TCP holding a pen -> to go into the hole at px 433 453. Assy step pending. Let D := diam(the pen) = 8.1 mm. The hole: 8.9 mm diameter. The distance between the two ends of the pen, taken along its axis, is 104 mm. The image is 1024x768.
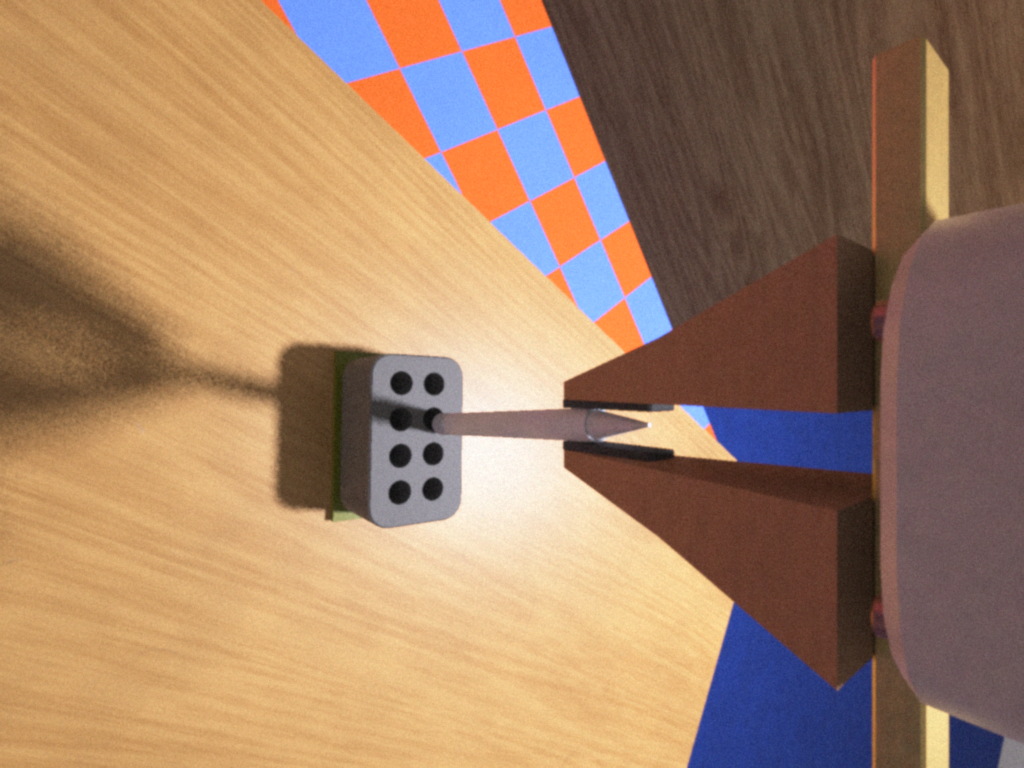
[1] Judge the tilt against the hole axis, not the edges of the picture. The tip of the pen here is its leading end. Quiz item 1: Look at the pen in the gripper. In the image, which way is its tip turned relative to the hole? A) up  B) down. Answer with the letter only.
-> B
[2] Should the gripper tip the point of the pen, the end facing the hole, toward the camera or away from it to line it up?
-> Toward the camera
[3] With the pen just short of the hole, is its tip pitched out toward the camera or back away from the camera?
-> Back away from the camera
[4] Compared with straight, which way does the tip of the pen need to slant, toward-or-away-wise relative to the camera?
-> Toward the camera
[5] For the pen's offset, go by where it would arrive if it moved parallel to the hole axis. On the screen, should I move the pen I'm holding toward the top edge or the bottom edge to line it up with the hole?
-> bottom
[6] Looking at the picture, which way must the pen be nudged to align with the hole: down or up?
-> Down
